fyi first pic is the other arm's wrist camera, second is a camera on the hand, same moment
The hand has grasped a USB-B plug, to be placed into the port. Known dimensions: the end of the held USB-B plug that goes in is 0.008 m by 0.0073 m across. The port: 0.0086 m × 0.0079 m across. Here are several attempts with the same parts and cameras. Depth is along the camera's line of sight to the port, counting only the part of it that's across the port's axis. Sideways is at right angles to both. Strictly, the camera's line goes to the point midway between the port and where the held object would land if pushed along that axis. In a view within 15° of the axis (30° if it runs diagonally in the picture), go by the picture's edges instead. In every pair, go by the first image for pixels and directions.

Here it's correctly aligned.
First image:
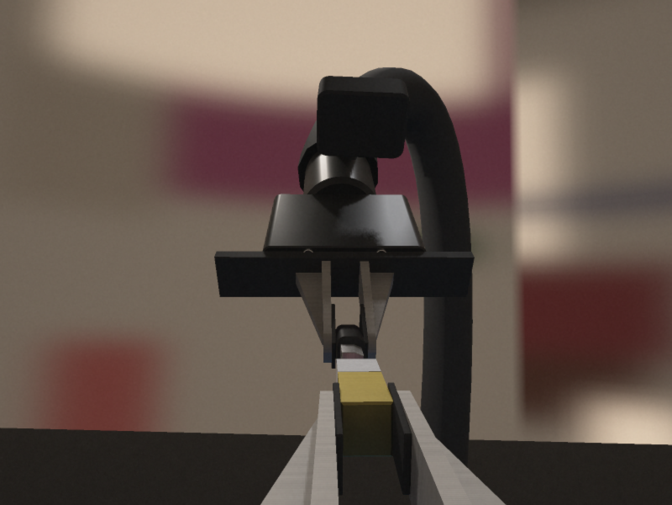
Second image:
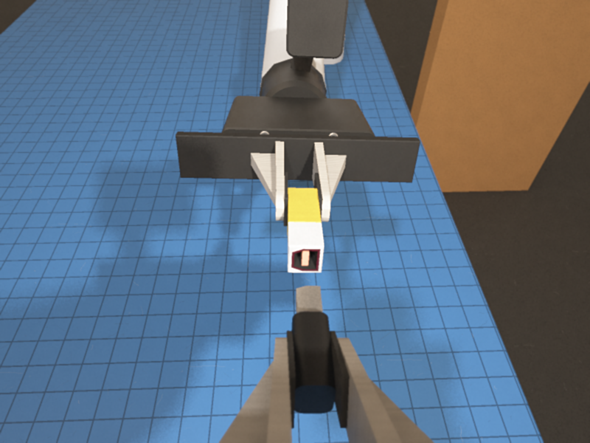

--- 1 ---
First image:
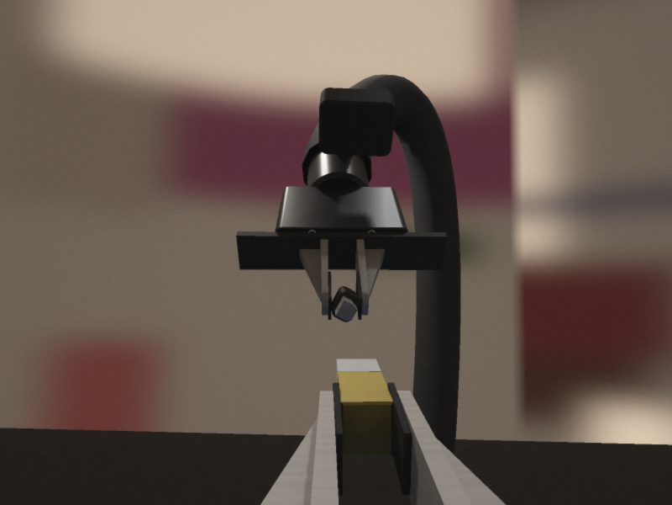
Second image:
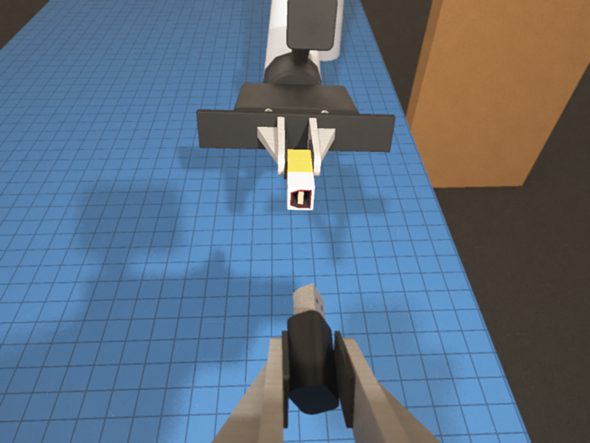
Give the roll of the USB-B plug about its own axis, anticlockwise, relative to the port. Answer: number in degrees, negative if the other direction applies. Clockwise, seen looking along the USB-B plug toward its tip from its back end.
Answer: 28
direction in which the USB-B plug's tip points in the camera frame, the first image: [0.02, 0.04, -1.00]
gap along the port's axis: 66.1 mm

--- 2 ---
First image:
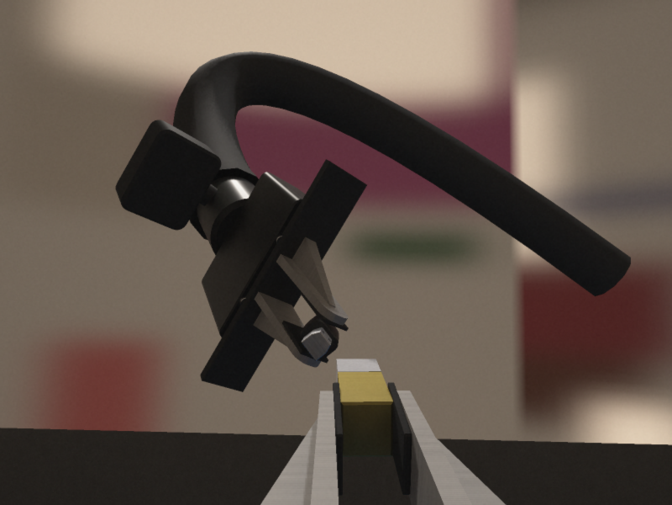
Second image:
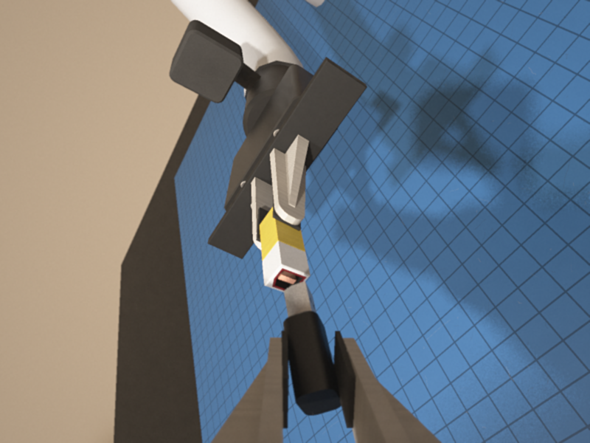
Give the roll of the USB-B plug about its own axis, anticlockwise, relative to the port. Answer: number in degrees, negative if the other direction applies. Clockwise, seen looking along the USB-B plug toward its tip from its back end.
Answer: -38
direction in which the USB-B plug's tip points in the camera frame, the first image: [-0.02, -0.03, -1.00]
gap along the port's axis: 17.6 mm

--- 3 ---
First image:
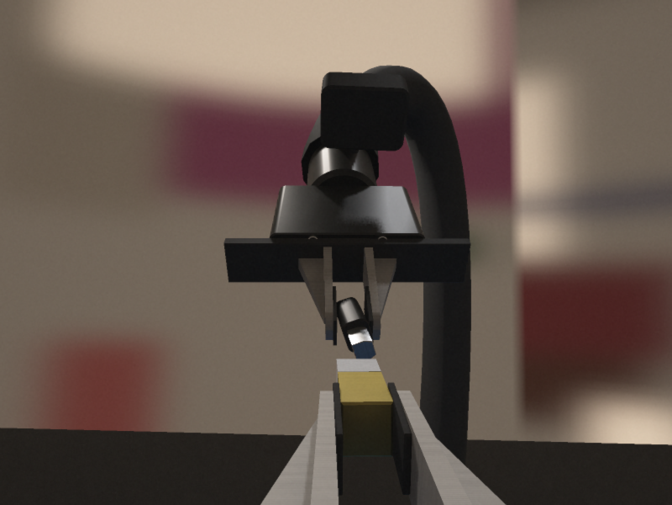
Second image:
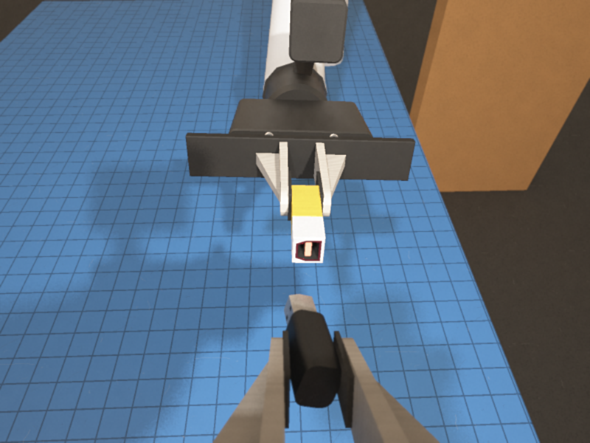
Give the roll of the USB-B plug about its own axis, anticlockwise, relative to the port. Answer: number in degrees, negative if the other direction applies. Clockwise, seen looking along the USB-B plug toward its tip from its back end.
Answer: -18
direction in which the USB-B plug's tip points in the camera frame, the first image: [0.14, 0.28, -0.95]
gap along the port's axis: 27.3 mm

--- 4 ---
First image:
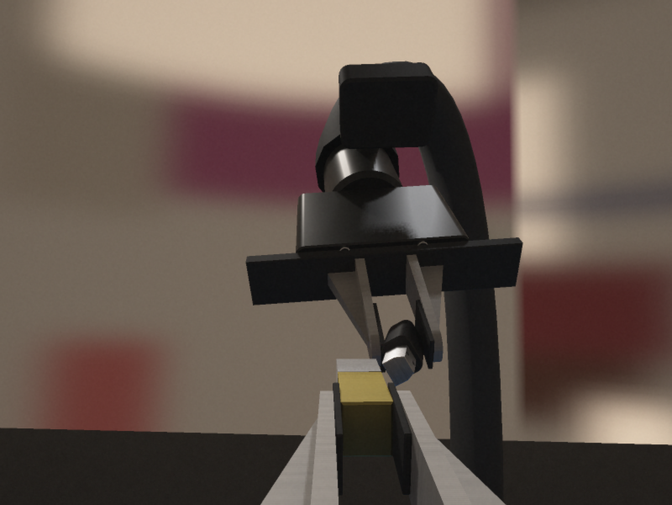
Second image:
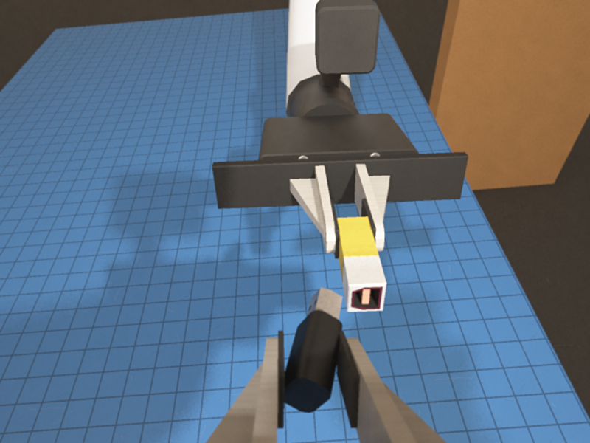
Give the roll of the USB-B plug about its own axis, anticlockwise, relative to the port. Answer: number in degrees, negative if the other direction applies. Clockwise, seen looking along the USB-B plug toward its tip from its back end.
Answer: -31
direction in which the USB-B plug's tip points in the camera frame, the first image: [-0.21, 0.10, -0.97]
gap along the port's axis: 1.1 mm

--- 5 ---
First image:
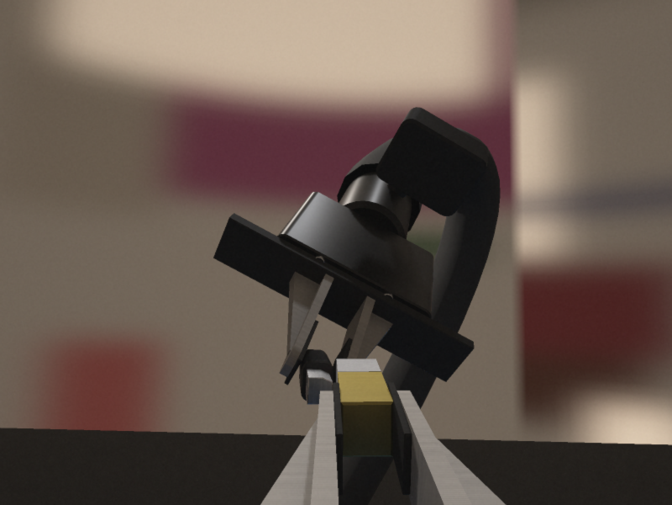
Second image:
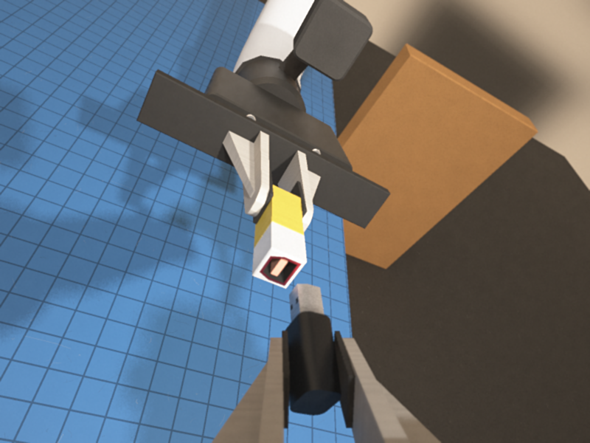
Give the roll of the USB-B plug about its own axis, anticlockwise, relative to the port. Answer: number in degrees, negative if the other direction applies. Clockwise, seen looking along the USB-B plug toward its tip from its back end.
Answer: 3
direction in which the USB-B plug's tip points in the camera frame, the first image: [0.11, -0.03, -0.99]
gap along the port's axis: 0.7 mm
